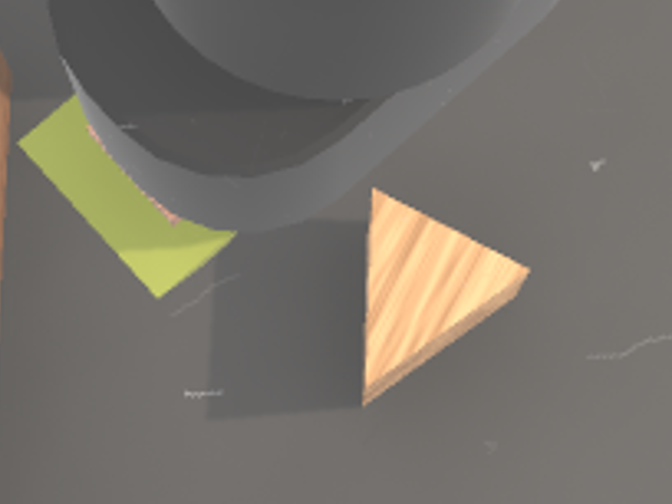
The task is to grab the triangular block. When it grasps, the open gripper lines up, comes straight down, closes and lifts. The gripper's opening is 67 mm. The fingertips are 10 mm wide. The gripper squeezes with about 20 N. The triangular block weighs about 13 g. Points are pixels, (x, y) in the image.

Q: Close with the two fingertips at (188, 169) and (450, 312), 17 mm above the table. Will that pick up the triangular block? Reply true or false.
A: false
